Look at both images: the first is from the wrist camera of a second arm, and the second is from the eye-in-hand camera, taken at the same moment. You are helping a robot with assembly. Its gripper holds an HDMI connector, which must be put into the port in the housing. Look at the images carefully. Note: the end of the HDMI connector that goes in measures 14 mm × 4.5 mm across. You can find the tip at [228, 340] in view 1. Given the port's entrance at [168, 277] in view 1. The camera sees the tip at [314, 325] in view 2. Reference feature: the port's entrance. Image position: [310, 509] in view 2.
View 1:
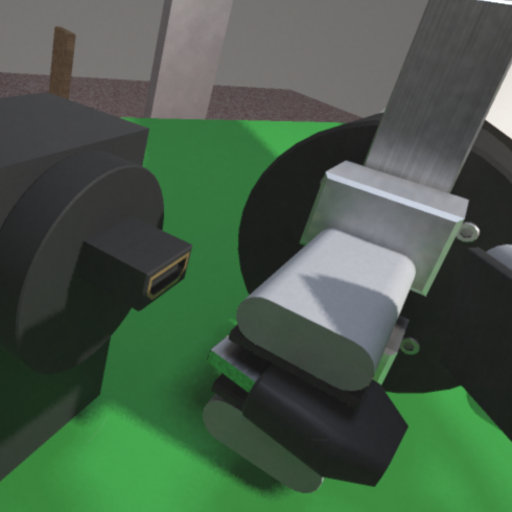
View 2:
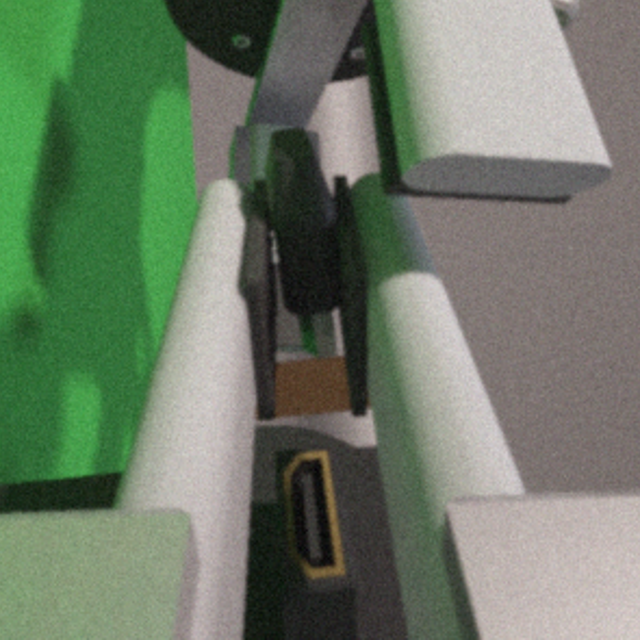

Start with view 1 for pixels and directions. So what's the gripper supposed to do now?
Swing the HDMI connector's back end 6° up in the image and 2° away from the camera, pivoting on its tip. Shift the HDMI connector 5 mm up in the image and 12 mm away from the camera. Then push it straight in.
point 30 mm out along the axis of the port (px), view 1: [300, 346]
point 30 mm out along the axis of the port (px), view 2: [300, 345]
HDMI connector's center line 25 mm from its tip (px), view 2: [294, 169]
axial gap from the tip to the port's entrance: 20 mm
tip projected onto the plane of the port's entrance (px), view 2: [319, 422]
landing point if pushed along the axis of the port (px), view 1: [136, 289]
